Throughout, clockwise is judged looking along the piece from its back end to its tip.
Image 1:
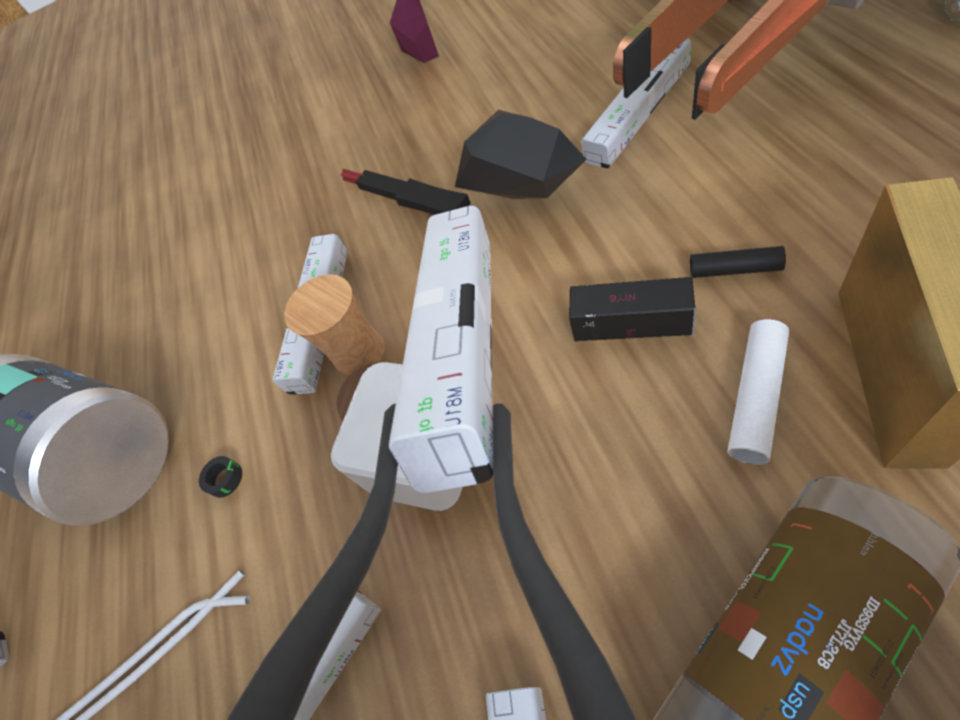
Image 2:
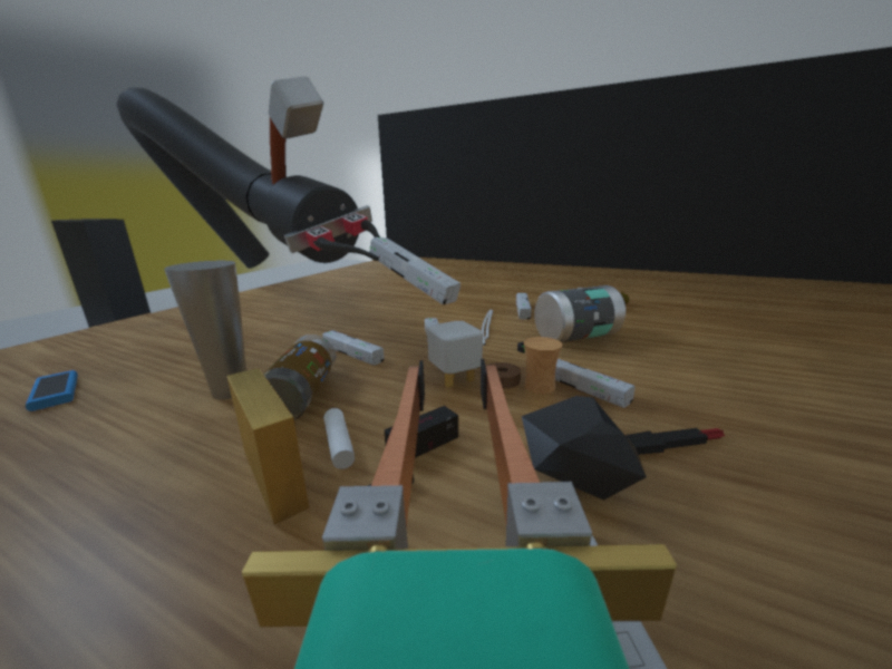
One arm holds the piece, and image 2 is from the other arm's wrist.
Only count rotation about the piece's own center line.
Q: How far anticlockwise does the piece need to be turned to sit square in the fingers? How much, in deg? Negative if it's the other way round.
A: -16
